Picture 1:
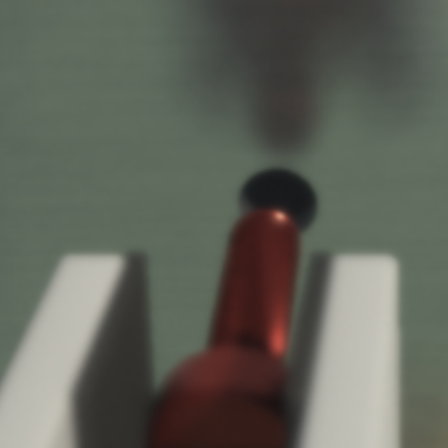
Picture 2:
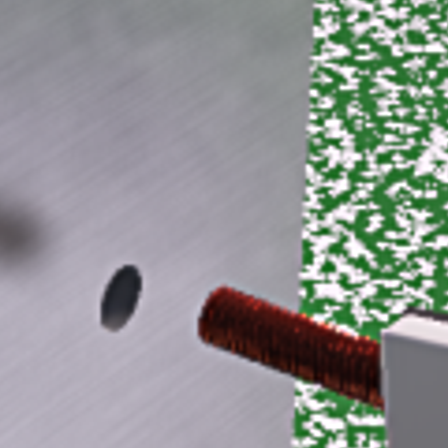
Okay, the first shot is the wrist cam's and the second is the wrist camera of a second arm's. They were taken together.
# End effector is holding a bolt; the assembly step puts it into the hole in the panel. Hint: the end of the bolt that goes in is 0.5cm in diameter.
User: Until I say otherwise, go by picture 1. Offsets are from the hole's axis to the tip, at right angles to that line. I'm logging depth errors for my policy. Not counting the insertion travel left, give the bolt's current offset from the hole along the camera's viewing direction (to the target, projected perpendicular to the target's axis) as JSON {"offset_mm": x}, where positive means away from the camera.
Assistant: {"offset_mm": -1.7}

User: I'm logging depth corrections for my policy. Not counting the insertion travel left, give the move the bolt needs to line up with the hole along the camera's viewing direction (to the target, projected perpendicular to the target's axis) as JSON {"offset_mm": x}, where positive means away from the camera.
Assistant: {"offset_mm": 1.7}

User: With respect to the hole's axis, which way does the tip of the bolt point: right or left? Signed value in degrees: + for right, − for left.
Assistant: 0.0

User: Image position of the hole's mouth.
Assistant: (278, 204)

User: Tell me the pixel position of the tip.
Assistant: (265, 241)

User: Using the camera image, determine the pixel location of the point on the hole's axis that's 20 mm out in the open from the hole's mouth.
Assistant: (253, 349)

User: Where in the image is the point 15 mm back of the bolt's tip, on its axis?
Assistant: (245, 357)

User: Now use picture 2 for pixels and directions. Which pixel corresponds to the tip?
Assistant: (214, 314)

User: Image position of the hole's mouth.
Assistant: (120, 298)

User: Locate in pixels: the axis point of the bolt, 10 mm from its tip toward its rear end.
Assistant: (322, 354)

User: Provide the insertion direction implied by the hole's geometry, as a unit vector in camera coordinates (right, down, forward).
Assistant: [-0.87, -0.34, 0.35]

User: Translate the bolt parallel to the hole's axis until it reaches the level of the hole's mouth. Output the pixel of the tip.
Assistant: (120, 279)

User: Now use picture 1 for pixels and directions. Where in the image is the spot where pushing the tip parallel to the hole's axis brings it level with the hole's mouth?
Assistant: (275, 182)
